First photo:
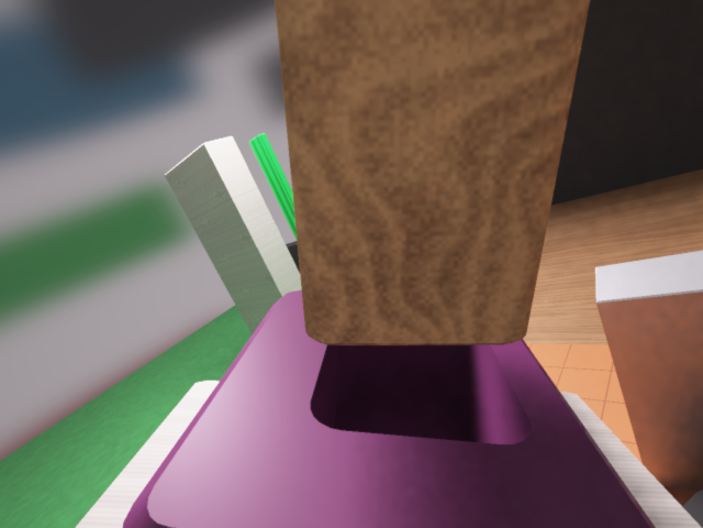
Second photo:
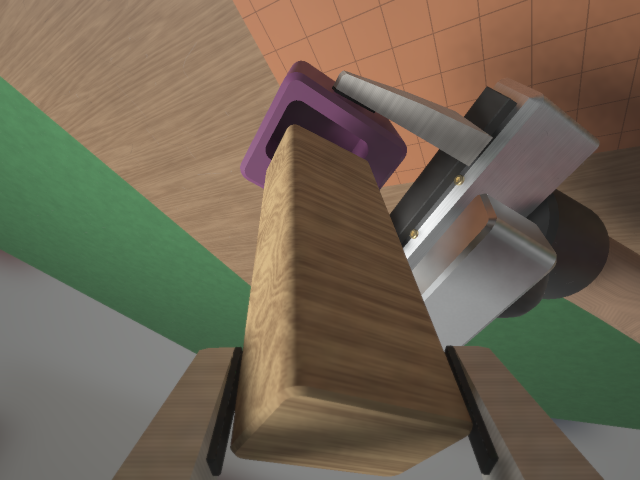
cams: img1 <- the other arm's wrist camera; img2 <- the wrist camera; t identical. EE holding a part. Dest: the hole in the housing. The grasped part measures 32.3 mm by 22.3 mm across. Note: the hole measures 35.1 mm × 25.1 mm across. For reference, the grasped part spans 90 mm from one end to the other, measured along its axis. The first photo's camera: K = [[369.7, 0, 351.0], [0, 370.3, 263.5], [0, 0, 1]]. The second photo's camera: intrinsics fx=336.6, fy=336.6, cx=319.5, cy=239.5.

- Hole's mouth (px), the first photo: (410, 349)
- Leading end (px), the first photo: (402, 277)
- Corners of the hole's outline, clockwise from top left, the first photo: (340, 298), (470, 306), (544, 448), (302, 427)
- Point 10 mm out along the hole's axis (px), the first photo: (415, 287)
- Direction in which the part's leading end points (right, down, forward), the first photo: [0.03, 0.92, 0.40]
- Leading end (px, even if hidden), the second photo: (317, 168)
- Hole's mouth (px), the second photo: (316, 150)
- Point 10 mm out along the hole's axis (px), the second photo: (316, 159)
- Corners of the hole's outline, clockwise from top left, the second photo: (293, 95), (373, 146), (337, 197), (261, 154)
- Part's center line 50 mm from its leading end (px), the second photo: (329, 262)
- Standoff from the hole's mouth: 12 mm
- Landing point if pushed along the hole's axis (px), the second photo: (317, 157)
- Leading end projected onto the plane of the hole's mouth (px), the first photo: (396, 354)

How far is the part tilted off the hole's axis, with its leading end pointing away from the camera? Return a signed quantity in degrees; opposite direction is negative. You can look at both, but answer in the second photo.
-5

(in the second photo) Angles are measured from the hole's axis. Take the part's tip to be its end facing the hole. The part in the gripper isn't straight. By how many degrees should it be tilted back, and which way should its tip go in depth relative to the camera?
5°, tip away from the camera

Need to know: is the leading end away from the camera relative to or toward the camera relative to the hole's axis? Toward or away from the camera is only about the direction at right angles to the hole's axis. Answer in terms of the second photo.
Away

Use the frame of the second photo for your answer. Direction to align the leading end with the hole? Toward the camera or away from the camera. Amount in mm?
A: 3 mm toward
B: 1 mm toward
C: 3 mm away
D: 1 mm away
A

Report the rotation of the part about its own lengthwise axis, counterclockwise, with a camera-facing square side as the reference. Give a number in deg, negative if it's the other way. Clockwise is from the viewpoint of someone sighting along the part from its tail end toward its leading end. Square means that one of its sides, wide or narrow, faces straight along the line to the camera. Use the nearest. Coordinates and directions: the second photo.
-35

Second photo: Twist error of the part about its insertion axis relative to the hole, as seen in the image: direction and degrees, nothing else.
counterclockwise 3°

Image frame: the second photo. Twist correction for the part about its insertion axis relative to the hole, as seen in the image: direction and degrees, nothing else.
clockwise 3°

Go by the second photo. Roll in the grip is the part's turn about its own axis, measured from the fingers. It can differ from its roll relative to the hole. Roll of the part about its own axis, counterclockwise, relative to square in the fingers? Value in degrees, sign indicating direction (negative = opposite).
-29

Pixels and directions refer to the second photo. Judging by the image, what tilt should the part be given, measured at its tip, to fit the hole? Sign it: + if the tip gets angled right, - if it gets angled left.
4°

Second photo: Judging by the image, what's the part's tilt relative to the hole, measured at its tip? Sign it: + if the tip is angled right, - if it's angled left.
-4°
